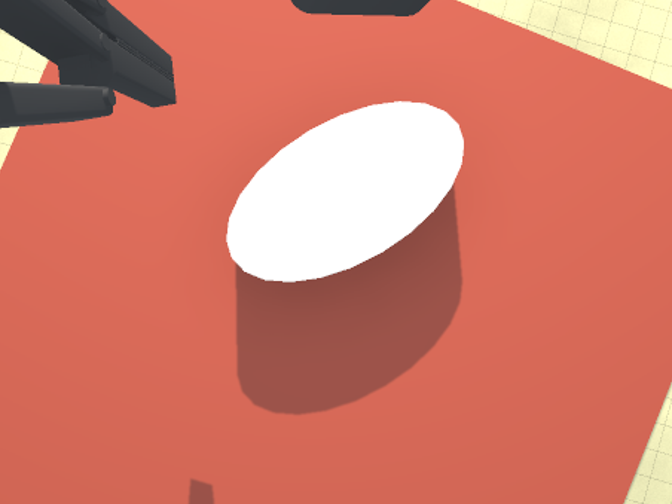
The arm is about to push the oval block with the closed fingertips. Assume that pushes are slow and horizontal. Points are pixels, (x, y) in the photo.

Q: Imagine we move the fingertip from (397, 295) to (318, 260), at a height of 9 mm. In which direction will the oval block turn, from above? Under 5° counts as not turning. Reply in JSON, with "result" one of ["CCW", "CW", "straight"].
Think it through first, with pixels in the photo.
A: In the photo, it goes mostly left.
The center of mass is at (344, 195).
The push's line passes below the center of mass.
Pushing left, below the center of mass, turns it clockwise.
Answer: {"result": "CW"}
